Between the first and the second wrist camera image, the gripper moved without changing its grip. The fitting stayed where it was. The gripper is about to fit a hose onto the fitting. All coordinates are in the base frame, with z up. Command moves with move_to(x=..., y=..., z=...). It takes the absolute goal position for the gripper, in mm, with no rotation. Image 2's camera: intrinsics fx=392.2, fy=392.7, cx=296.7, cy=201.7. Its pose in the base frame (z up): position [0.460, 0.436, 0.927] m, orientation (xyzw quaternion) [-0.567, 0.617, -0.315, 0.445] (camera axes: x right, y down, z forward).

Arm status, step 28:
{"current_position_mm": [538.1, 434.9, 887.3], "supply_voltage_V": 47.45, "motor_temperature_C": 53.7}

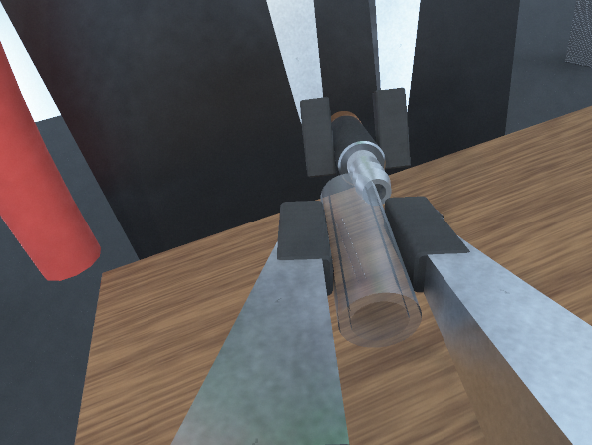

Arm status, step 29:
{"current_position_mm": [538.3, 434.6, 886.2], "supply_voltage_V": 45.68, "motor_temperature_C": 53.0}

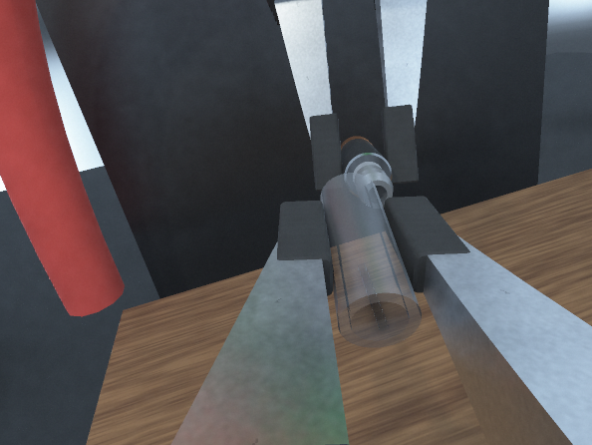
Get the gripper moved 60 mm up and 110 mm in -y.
move_to(x=538.3, y=324.6, z=946.2)

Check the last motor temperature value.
53.0 C

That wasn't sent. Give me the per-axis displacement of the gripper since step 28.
[0.2, -0.3, -1.1]

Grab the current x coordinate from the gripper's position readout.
538.3
